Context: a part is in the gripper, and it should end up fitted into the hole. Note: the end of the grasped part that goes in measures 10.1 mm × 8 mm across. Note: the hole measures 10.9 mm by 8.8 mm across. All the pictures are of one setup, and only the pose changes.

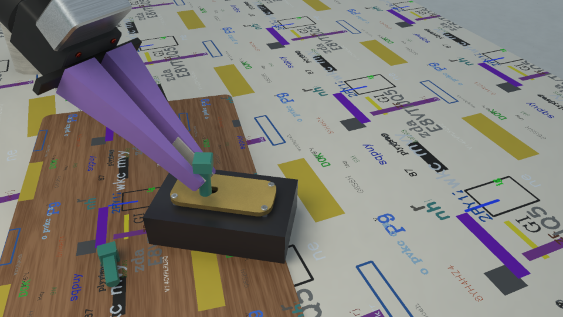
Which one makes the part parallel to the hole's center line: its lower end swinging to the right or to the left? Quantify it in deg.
Right, 2°

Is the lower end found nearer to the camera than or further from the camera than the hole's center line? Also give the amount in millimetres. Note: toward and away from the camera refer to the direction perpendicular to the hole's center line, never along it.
Nearer, 12 mm

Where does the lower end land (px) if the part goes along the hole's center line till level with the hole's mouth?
(206,199)

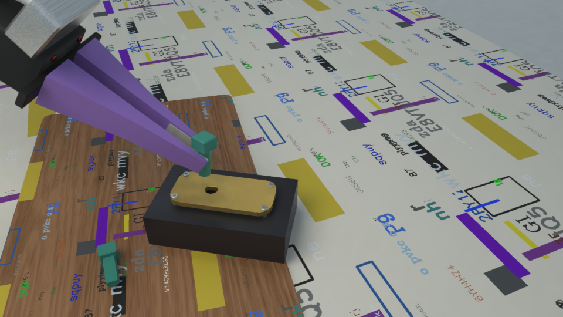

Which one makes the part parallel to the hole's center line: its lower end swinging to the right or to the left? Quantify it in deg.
Right, 5°

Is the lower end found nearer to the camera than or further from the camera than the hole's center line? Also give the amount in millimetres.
Further, 4 mm

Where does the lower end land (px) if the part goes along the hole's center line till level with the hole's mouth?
(206,186)

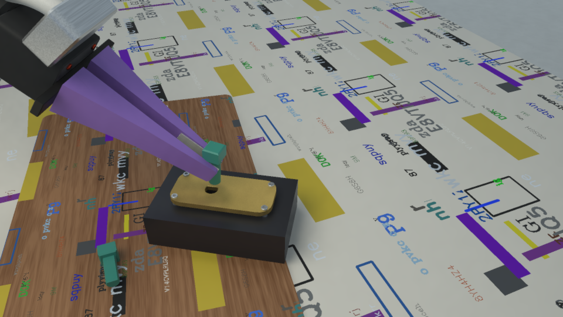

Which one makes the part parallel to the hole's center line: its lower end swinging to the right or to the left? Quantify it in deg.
Right, 4°

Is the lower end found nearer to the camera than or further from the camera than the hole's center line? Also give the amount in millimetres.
Further, 2 mm

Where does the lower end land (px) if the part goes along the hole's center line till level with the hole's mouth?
(215,187)

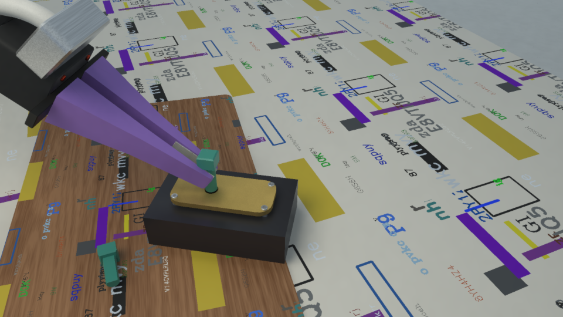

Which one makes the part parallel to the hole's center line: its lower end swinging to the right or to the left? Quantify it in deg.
0°

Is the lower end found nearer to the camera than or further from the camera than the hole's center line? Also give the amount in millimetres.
0 mm

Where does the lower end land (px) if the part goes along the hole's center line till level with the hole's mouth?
(211,189)

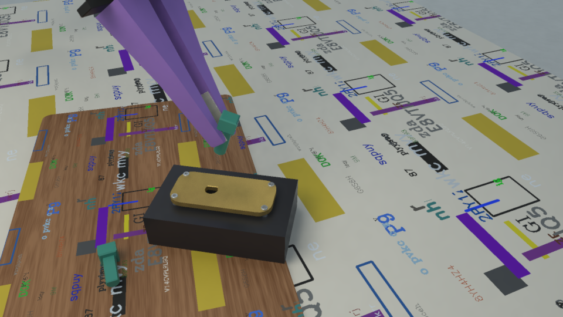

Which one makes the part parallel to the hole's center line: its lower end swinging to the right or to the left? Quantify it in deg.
Right, 17°

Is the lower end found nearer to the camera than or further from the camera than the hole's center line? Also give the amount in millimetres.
Further, 12 mm

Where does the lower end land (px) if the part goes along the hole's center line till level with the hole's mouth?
(221,178)

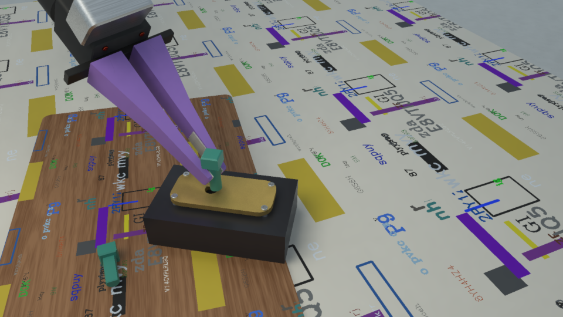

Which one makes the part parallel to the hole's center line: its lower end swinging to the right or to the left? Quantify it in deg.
Left, 1°

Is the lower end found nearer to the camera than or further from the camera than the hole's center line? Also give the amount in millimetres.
Nearer, 2 mm

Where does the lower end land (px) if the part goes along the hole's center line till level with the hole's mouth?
(216,189)

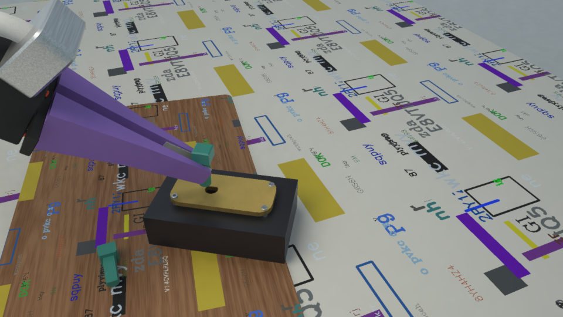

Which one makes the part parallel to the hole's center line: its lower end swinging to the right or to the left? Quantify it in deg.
Right, 2°

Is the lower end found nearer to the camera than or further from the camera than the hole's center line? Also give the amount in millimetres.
Nearer, 1 mm

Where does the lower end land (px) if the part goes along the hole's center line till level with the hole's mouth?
(206,190)

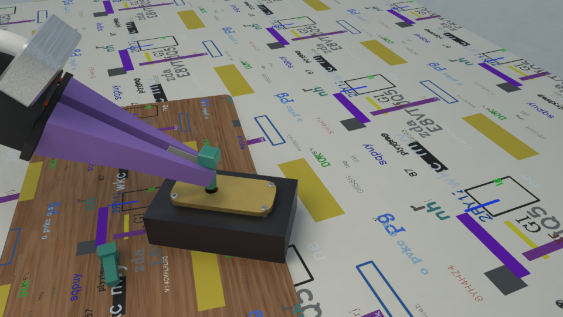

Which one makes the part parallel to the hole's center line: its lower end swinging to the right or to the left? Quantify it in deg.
Right, 3°

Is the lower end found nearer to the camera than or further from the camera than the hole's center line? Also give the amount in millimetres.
0 mm

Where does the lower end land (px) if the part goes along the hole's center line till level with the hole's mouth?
(210,188)
